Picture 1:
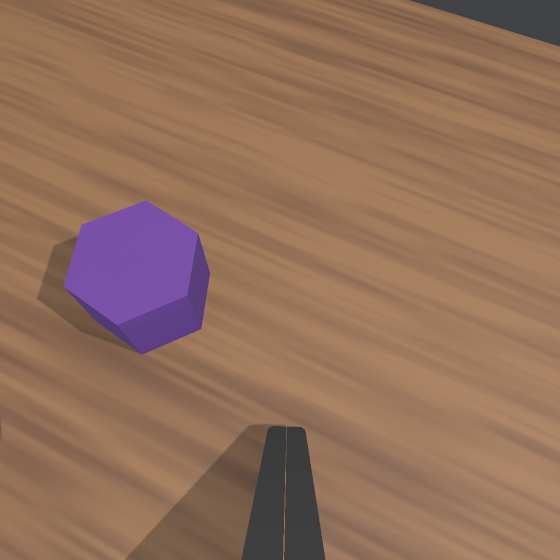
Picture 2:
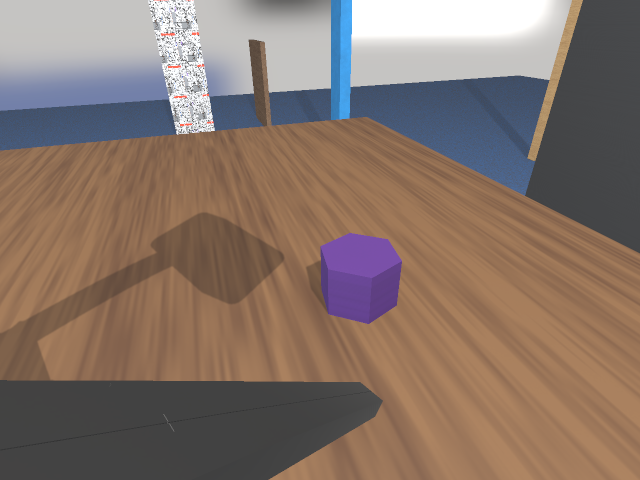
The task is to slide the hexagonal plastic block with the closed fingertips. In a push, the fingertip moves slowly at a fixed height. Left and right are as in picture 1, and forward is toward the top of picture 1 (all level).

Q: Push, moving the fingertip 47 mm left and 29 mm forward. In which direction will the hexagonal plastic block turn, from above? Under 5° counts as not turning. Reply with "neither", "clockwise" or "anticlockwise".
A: clockwise
